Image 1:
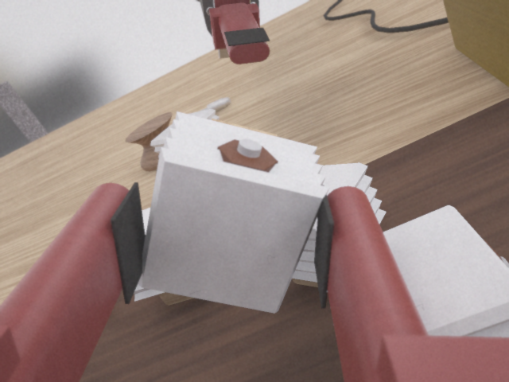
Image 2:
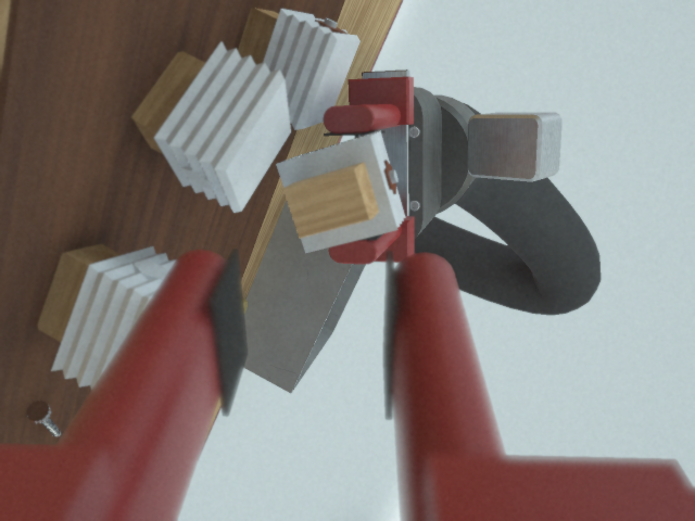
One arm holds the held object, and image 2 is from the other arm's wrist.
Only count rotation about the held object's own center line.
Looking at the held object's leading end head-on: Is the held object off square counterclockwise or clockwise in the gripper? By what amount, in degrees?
15.3° counterclockwise
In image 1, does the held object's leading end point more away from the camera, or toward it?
Away
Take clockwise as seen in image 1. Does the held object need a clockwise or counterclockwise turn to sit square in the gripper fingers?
Counterclockwise
